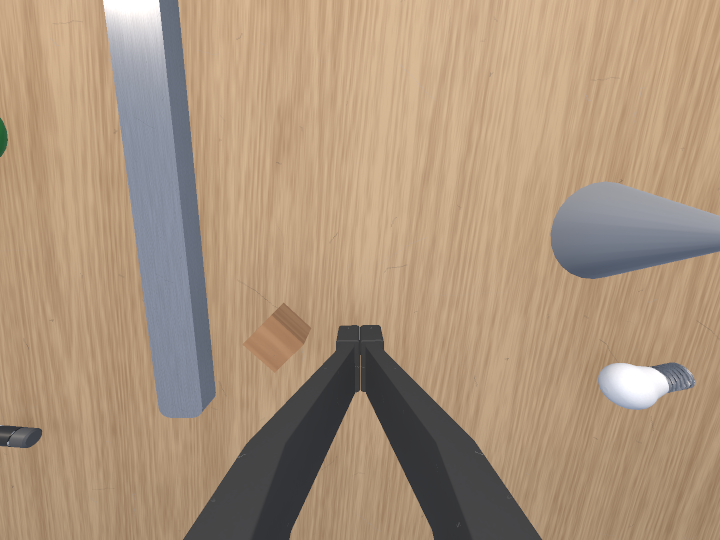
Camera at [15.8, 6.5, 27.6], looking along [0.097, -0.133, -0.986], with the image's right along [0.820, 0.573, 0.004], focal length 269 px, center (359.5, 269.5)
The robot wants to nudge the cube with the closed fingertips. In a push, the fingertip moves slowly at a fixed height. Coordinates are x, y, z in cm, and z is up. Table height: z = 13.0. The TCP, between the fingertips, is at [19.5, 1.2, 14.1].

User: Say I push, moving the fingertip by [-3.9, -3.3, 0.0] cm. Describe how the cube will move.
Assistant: It slides, and turns clockwise by about 30° (seen from above).

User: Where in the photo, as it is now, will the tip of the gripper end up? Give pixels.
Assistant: [264, 355]

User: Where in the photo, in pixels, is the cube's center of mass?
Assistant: [279, 335]

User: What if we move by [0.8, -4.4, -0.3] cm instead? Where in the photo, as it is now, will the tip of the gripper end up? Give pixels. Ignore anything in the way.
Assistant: [327, 411]
